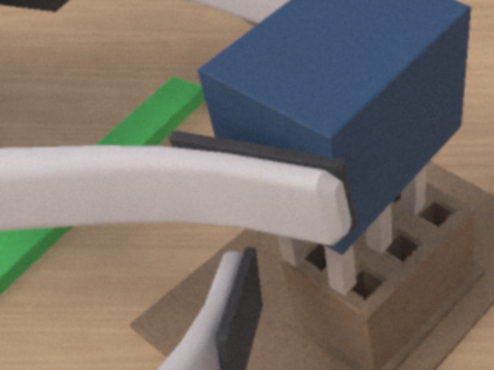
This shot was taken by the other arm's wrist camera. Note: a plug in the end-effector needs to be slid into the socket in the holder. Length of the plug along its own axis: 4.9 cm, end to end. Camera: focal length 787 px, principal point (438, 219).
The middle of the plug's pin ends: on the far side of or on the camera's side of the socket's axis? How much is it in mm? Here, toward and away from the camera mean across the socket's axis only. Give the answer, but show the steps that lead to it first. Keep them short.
Leading end at (355, 230), socket at (379, 232)
Gap along the axis ≈ 7.3 mm
Pushed straight in, it lands at (358, 253)
Its miss has a component of 17.6 px towards the camera
Scale that way ≈ 3.59 px/mm
Offset = 17.6 / 3.59 = 4.9 mm
Answer: Camera's side, 4.9 mm
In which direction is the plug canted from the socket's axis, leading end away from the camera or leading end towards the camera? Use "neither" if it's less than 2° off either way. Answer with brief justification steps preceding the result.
If it were straight, the plug would be seen about 41° from end-on
It's seen about 38° from end-on
Its back end leans 41 - 38 = 3° towards the camera, so its leading end points away from the camera
Answer: Away
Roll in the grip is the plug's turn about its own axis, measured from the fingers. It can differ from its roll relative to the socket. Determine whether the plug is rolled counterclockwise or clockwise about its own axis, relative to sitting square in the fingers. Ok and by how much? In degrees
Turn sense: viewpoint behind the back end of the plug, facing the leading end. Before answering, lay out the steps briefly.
Across its leading end, its midline runs from (325, 213) to (386, 248)
Square in the fingers, that would run from (320, 220) to (391, 241)
So it's rolled about 15° clockwise
Answer: Clockwise, 15°
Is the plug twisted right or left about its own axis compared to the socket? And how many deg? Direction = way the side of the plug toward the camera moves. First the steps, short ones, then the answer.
Across its leading end, its midline runs from (325, 213) to (386, 248)
Matched to the socket, that would run from (327, 211) to (384, 250)
So it's rolled about 5° right
Answer: Right, 5°
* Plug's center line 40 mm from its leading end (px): (344, 81)
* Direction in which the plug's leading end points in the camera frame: [-0.04, 0.62, 0.78]
